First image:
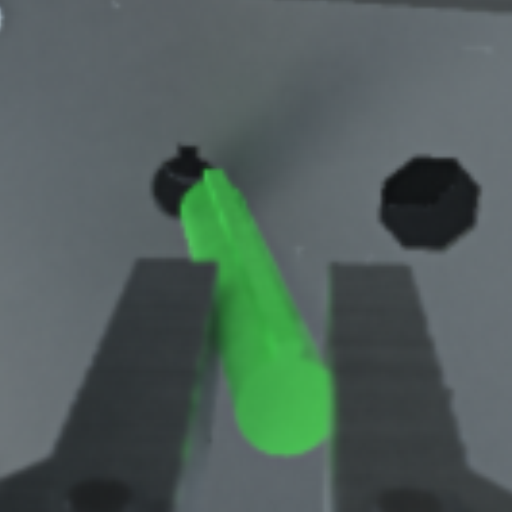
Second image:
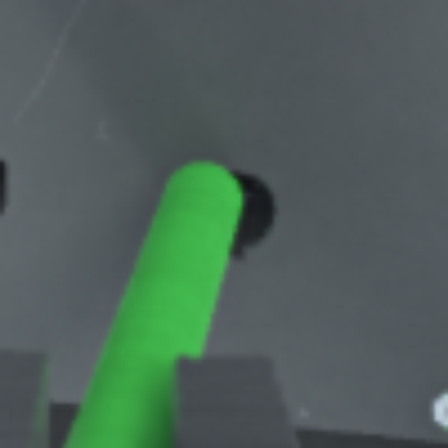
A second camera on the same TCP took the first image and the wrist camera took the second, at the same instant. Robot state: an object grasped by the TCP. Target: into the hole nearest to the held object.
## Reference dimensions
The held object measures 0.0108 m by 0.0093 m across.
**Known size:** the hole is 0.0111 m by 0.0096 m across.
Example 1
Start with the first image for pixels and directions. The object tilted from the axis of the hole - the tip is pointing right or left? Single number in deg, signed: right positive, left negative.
-5.5
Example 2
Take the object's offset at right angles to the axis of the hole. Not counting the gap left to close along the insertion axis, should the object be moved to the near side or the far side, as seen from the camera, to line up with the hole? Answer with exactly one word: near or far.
near
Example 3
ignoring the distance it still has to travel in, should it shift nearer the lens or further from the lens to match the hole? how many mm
nearer the lens, 2 mm
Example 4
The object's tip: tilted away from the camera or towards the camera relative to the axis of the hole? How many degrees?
away, 5.0°
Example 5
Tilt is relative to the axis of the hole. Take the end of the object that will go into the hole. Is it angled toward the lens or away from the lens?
Away from the lens
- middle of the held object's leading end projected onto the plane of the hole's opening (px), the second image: [203, 191]
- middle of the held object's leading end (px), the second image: [203, 198]
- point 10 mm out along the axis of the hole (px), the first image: [184, 210]
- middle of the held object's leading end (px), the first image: [213, 210]
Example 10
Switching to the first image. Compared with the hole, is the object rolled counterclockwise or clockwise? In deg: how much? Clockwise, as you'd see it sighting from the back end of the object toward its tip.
counterclockwise, 3.5°
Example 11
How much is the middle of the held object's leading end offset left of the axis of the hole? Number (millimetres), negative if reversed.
-4
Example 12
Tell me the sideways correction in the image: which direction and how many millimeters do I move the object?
Left, 4 mm
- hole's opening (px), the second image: [235, 211]
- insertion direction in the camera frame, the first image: [-0.01, -0.27, 0.96]
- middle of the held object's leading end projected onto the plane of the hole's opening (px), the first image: [213, 205]
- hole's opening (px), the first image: [186, 188]
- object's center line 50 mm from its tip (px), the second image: [131, 414]
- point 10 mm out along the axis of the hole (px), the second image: [234, 240]
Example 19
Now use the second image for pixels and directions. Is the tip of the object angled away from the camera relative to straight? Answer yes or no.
no
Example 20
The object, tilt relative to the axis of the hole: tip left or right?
right
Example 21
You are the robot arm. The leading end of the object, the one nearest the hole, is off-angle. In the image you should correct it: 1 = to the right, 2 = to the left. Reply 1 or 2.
2
